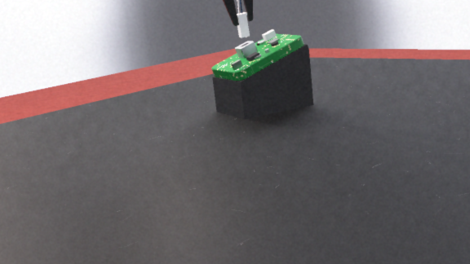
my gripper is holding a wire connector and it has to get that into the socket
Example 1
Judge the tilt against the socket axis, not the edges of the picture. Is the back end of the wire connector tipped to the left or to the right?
right
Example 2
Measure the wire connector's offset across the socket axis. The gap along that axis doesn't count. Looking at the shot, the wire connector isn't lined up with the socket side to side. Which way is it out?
Right
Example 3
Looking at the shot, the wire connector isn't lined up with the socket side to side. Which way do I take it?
Left
